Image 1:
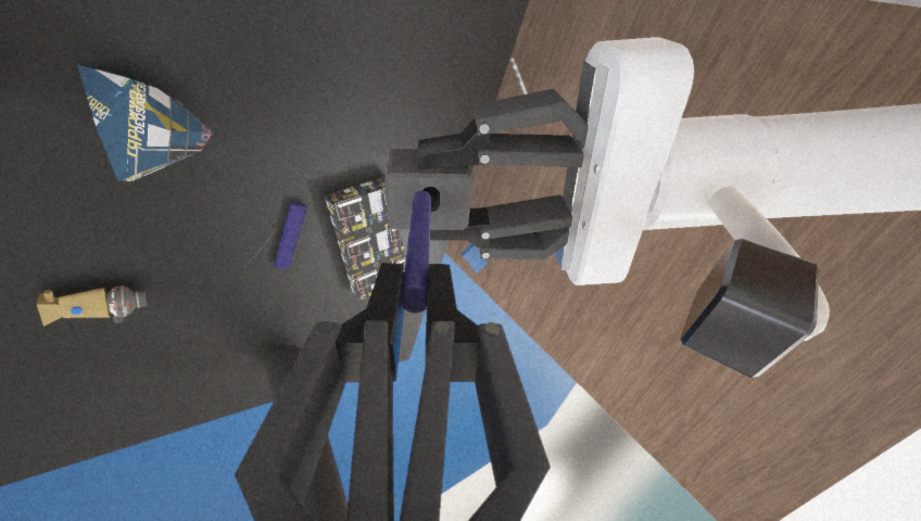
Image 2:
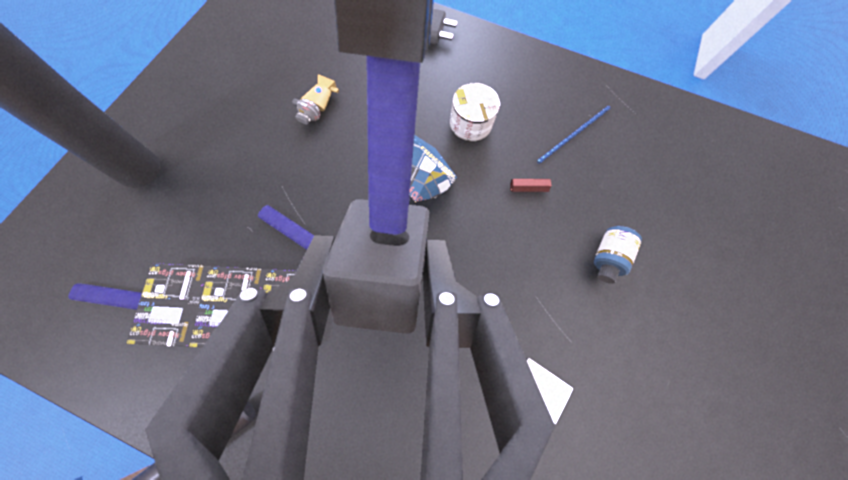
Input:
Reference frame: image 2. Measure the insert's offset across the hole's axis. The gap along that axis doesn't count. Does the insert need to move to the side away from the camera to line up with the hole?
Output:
No
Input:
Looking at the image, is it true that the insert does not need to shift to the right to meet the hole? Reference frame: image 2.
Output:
No
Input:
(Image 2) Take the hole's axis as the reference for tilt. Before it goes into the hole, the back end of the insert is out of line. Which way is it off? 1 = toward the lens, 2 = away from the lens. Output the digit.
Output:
2
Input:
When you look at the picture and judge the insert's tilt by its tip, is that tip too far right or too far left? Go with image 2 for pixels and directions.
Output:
The tip is too far left.
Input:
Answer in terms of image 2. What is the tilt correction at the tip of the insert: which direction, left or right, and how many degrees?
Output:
Right, 2°
